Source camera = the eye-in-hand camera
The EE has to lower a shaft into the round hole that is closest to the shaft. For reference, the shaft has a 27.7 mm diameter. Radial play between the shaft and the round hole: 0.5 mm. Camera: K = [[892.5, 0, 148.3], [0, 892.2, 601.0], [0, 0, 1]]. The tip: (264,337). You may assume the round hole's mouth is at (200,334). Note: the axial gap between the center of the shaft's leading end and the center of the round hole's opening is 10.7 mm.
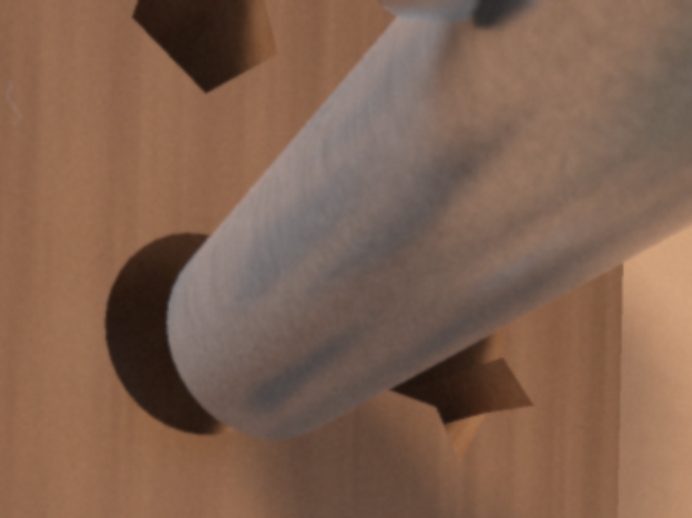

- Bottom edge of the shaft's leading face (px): (269,439)
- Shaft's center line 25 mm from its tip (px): (373,249)
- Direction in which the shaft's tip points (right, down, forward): [-0.35, 0.10, 0.93]
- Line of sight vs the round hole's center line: 28°
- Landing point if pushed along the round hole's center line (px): (230,357)
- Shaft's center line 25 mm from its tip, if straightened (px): (371,274)

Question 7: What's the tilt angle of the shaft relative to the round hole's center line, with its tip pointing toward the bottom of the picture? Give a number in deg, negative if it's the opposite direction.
6

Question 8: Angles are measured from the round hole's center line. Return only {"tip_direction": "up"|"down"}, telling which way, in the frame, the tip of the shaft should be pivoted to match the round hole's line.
{"tip_direction": "up"}

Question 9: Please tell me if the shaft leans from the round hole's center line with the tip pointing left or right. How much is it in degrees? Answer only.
Left, 1°

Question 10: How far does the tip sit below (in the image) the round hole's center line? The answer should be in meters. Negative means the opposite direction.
0.0029

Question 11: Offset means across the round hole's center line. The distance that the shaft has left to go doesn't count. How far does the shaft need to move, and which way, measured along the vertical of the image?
2.9 mm toward the top
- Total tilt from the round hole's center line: 6°
